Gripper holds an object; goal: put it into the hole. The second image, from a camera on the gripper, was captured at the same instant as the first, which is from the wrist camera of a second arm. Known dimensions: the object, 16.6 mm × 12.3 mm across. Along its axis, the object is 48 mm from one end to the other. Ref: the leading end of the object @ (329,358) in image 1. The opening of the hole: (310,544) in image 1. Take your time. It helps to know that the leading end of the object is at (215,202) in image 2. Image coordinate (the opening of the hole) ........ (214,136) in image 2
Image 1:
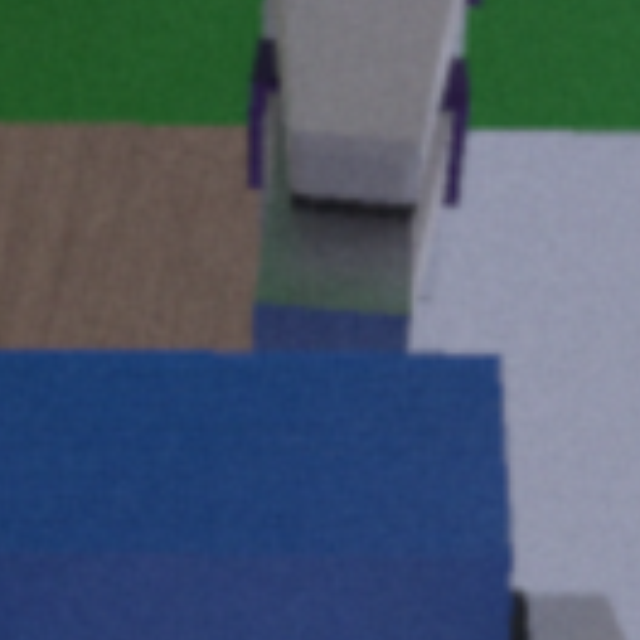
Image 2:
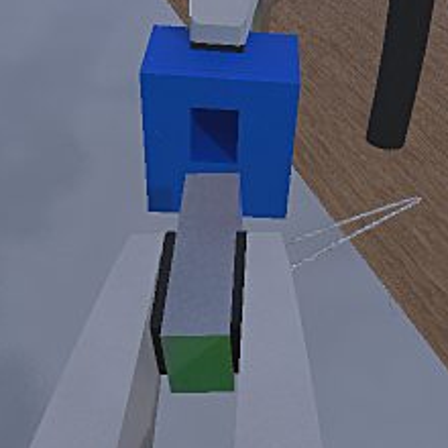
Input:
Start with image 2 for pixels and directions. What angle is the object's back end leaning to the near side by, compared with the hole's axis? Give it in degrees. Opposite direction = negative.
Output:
0.0
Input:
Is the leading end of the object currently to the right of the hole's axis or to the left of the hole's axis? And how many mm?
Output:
2.0 mm right
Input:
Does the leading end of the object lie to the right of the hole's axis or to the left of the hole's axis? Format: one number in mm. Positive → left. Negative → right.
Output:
-2.0
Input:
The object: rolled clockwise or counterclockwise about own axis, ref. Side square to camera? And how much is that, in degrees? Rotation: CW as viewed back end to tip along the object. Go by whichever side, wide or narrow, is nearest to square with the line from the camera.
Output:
8.5° counterclockwise
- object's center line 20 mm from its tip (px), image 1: (336,264)
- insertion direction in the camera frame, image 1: [0.02, 0.68, -0.73]
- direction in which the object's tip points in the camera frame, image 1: [0.02, 0.68, -0.73]
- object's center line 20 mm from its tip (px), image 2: (209,259)
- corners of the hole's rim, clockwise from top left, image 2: (190,107), (239,110), (236,164), (190,161)
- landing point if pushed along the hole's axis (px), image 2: (222,134)
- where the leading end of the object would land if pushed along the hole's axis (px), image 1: (316,526)
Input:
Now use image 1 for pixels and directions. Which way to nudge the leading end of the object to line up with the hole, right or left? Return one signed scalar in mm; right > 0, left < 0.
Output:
-0.5
